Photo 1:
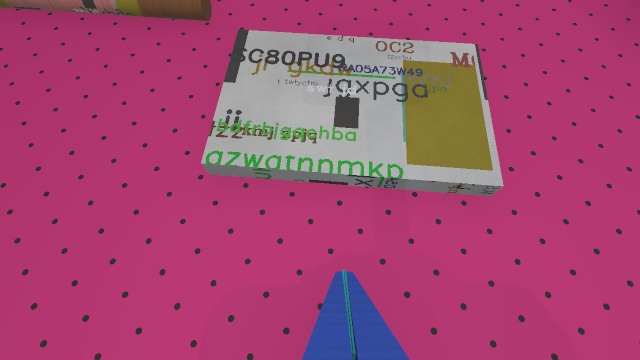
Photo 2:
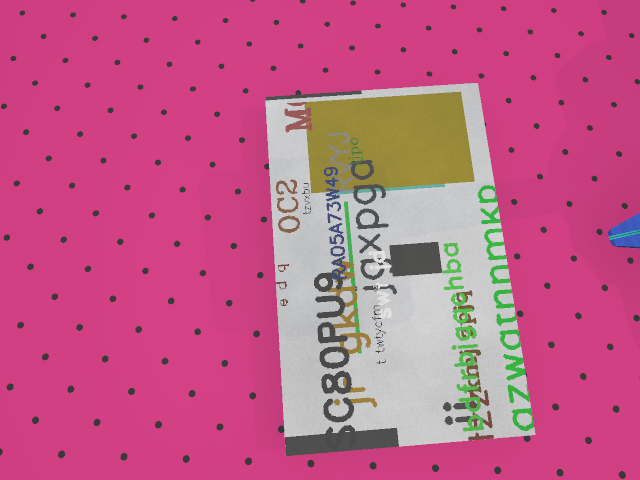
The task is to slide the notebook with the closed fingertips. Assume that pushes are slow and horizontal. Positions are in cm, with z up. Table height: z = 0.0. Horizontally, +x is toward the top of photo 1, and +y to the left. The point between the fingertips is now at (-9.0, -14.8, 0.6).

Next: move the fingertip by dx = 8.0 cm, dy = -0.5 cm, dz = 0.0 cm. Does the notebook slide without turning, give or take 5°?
Yes.

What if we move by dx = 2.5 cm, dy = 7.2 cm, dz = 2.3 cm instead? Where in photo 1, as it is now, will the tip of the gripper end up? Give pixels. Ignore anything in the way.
(156, 203)

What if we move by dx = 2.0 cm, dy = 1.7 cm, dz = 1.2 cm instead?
(301, 223)
